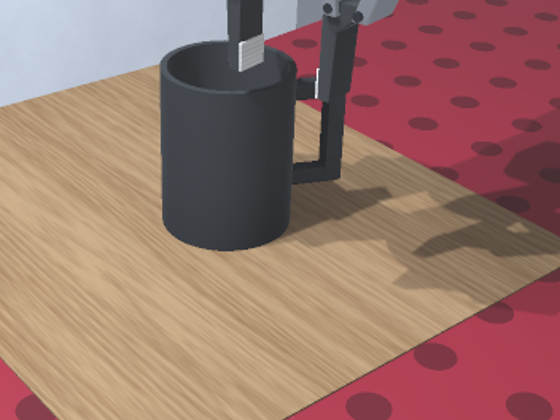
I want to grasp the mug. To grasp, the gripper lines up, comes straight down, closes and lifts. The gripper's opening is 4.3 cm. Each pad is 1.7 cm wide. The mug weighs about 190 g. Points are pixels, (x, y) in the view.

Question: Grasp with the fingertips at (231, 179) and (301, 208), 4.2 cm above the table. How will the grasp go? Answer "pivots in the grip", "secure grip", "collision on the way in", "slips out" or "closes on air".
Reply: collision on the way in
